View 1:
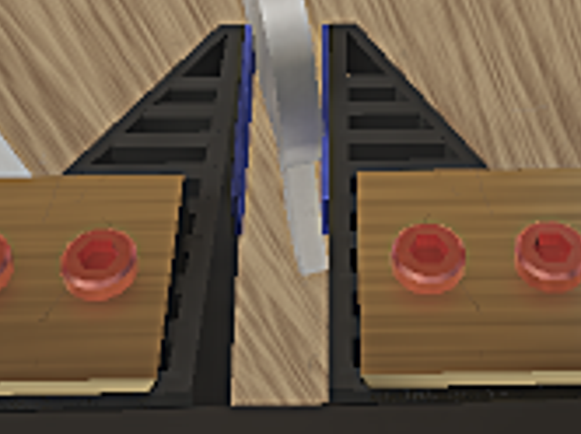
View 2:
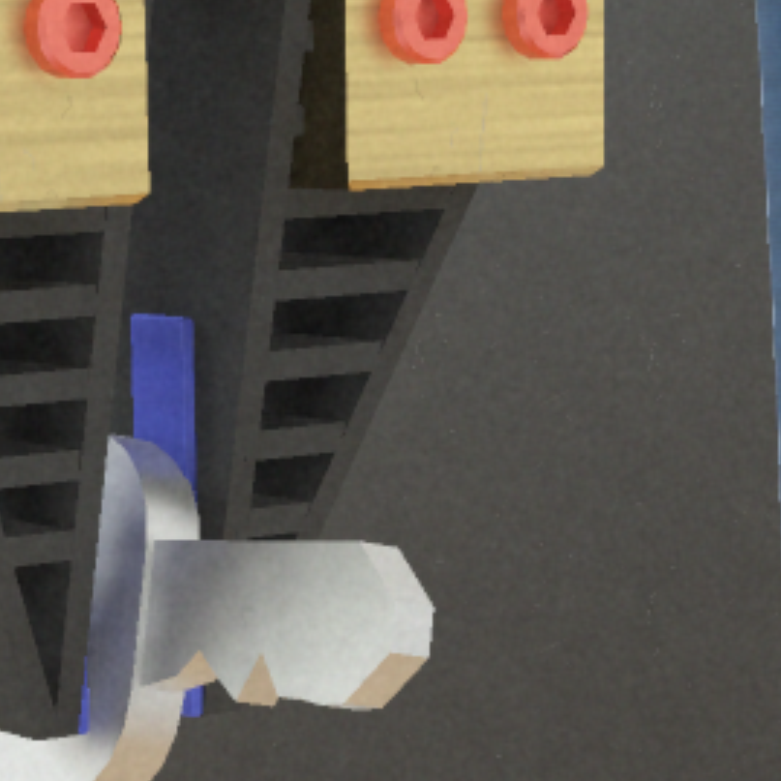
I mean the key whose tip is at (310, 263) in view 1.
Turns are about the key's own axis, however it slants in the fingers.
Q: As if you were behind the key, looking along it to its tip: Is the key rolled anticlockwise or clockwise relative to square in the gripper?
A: Anticlockwise
